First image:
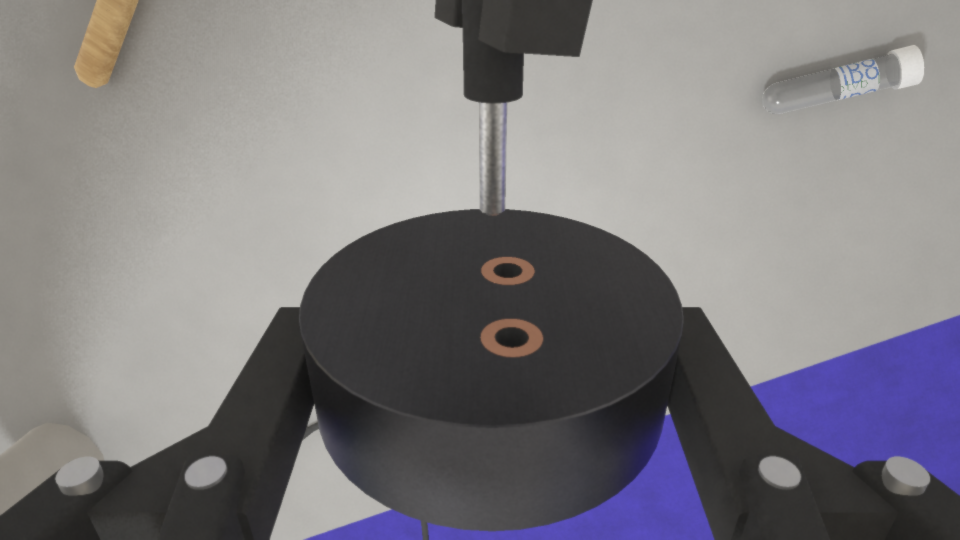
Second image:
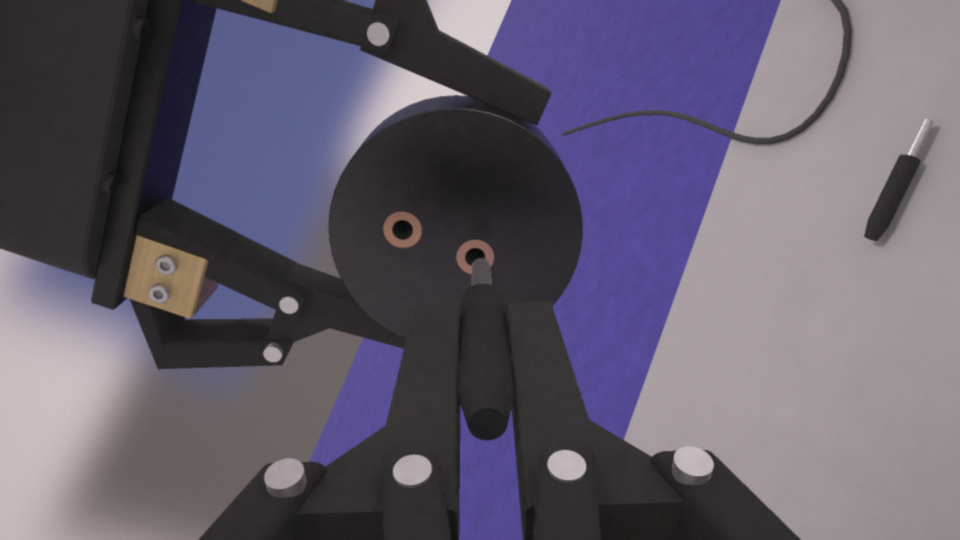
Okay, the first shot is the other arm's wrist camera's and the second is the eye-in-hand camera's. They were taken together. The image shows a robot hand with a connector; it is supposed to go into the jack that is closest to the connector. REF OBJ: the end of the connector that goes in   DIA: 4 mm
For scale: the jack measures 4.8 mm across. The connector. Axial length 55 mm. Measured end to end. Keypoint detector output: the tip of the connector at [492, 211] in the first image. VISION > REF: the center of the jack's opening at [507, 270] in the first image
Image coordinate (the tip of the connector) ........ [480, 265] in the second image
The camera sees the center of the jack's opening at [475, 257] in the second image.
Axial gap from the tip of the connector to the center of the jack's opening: 10.5 mm
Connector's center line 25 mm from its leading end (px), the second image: [483, 320]
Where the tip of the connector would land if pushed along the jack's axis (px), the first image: [492, 270]
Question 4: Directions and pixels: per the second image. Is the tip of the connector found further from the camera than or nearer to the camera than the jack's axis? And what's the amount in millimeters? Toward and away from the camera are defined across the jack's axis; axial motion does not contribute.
2.3 mm nearer
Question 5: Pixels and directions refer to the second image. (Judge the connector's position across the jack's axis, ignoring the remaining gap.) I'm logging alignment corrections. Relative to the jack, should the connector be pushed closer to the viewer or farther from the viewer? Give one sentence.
It should be pushed farther from the viewer.
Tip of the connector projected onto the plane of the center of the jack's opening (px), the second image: [480, 247]
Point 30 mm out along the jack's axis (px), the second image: [476, 317]
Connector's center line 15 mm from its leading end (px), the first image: [493, 115]
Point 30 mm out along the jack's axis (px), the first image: [512, 84]
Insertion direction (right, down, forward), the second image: [-0.02, -0.40, 0.92]
